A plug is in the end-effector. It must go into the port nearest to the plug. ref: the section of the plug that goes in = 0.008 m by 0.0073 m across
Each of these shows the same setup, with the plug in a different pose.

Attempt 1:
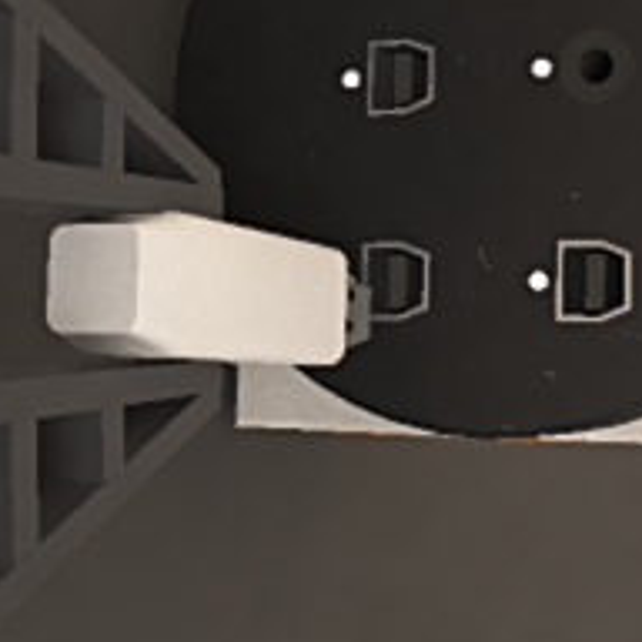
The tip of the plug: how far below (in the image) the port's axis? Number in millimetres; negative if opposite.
5

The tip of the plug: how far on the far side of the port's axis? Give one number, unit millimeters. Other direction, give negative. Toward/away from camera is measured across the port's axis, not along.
1

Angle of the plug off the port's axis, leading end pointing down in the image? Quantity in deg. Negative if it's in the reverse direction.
0.0
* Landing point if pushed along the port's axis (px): (383, 319)
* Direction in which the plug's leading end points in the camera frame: [0.40, 0.07, 0.91]
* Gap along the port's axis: 13 mm

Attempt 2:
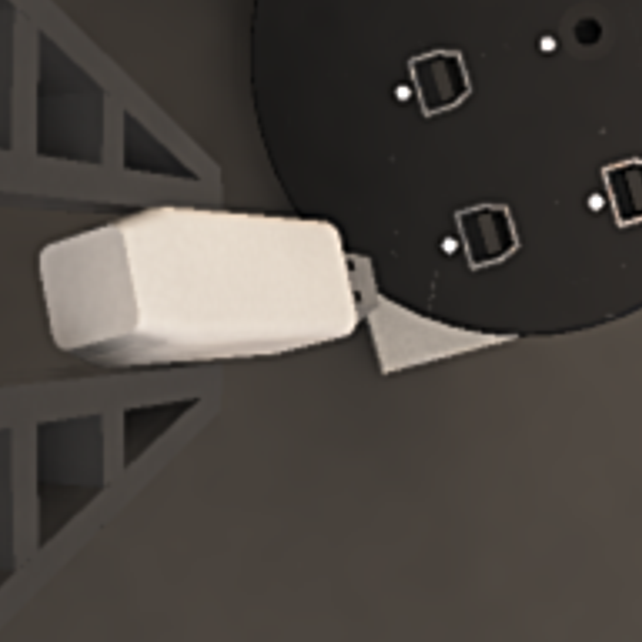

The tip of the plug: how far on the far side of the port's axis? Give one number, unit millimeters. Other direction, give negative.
-2

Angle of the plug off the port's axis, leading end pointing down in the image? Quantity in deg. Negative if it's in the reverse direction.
8.7
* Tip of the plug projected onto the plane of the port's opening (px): (499, 231)
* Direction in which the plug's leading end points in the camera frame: [0.42, 0.00, 0.91]
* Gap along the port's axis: 67 mm

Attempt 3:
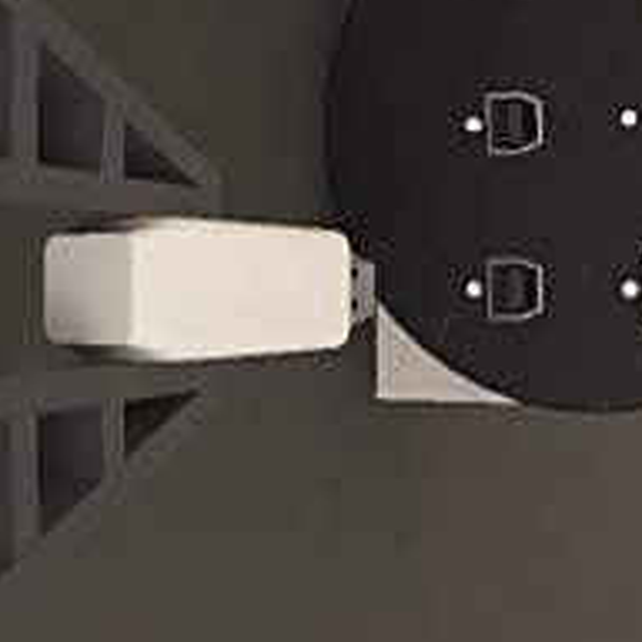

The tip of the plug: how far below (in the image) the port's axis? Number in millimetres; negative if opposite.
0

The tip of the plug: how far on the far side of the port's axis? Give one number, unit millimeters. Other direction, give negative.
0

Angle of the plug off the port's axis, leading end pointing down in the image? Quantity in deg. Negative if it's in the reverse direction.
0.0
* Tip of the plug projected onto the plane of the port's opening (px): (514, 289)
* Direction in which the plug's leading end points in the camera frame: [0.42, 0.00, 0.91]
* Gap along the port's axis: 60 mm

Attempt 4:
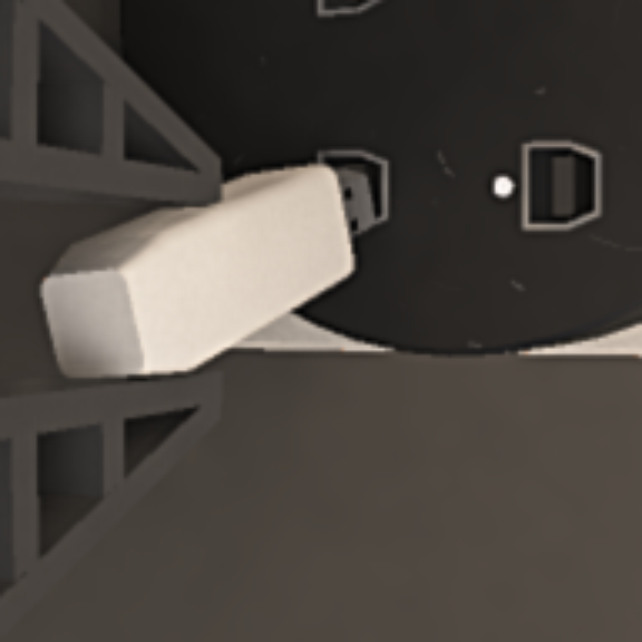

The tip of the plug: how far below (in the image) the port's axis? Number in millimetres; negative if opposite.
1

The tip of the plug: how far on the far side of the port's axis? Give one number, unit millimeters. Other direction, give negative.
0

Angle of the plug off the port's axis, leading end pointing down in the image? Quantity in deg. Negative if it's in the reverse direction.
-14.7
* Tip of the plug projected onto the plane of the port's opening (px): (350, 203)
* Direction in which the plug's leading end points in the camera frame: [0.41, -0.26, 0.88]
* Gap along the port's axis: 2 mm

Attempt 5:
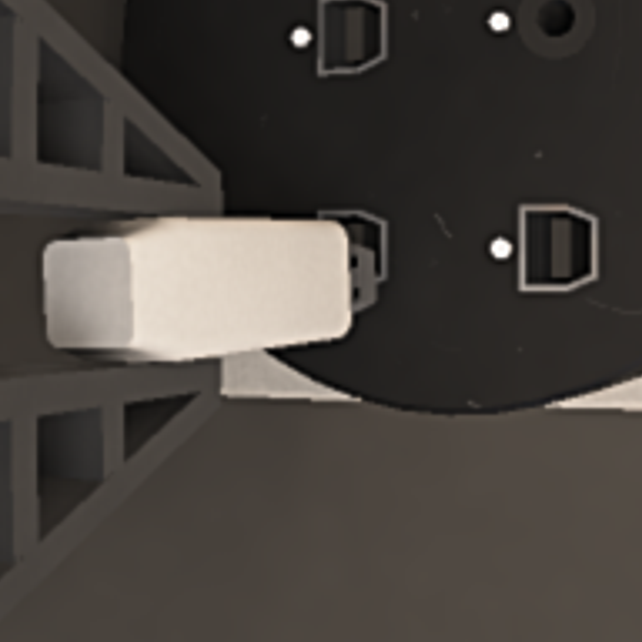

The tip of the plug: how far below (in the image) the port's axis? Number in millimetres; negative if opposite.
3

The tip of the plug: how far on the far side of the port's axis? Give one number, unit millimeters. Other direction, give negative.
-1

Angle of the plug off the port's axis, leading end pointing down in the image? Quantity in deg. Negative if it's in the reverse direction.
-1.9
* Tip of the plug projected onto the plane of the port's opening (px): (357, 278)
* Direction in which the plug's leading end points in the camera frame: [0.42, -0.03, 0.91]
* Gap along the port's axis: 3 mm

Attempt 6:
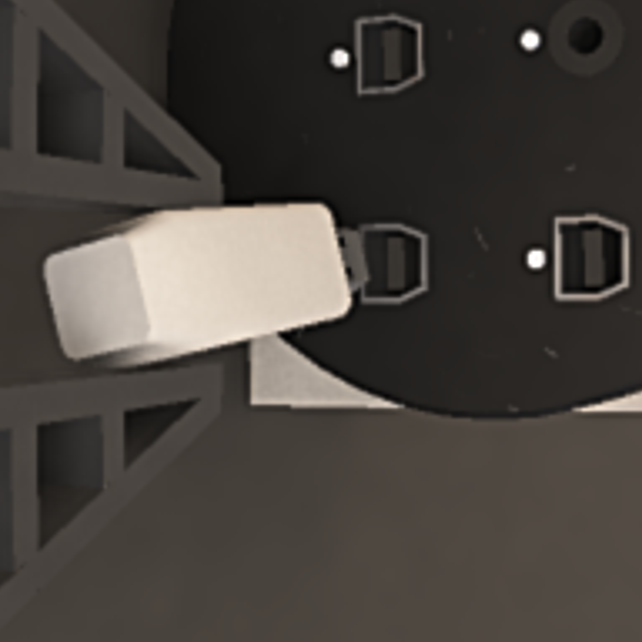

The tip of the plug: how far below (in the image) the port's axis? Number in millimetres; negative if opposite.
0

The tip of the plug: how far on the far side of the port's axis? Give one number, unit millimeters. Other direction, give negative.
2

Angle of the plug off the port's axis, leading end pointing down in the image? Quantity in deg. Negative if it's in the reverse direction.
-4.2
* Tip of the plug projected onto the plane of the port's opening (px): (376, 263)
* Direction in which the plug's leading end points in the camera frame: [0.38, -0.08, 0.92]
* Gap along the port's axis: 11 mm
